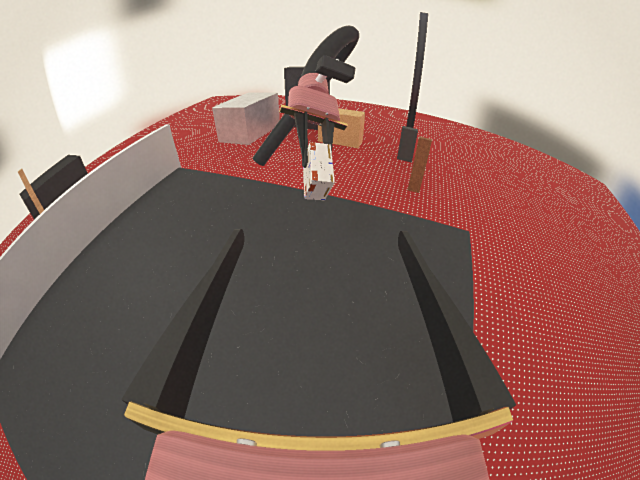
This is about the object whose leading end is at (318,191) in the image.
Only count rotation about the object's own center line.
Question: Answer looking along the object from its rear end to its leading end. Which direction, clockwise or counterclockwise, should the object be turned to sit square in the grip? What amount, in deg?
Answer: 9° counterclockwise
